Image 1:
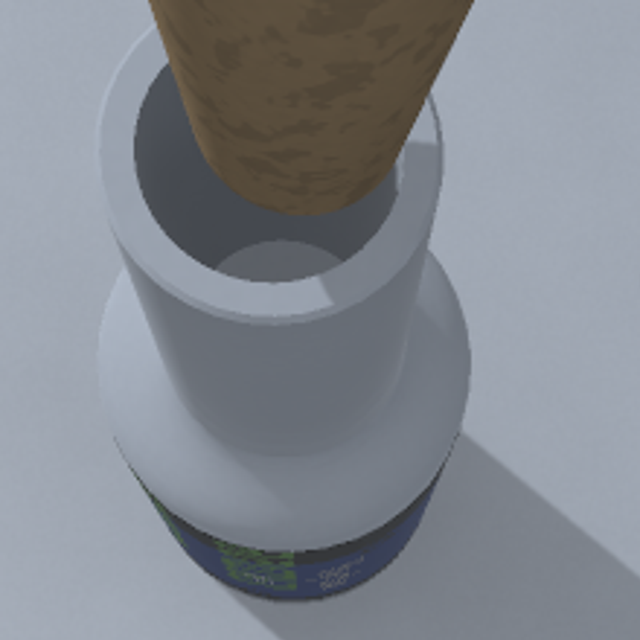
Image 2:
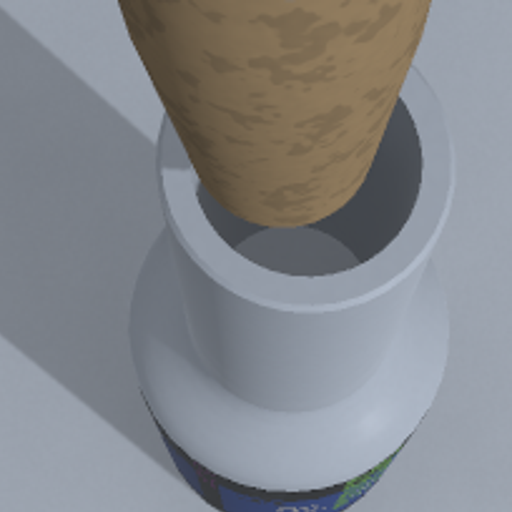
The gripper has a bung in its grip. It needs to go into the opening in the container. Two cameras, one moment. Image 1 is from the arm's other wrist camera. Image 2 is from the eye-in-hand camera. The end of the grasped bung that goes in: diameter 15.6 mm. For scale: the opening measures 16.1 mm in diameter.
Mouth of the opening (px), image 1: (269, 150)
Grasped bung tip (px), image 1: (300, 109)
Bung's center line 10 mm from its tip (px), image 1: (305, 17)
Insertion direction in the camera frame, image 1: [-0.05, 0.06, 1.00]
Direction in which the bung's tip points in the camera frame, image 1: [-0.09, 0.05, 0.99]
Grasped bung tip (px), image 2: (281, 135)
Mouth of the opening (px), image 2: (307, 162)
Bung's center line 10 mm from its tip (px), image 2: (278, 60)
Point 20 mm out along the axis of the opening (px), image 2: (322, 12)
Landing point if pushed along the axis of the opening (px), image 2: (280, 165)
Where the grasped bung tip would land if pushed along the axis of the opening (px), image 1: (300, 146)
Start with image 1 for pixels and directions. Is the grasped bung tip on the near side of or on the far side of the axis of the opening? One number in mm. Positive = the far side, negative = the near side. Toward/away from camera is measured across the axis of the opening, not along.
0
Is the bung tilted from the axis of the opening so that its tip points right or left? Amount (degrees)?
2° left
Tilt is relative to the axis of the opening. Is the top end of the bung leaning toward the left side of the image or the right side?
Right side
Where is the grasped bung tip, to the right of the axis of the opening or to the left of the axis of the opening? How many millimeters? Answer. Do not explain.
2 mm right
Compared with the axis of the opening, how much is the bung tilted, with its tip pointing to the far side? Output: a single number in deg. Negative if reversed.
1
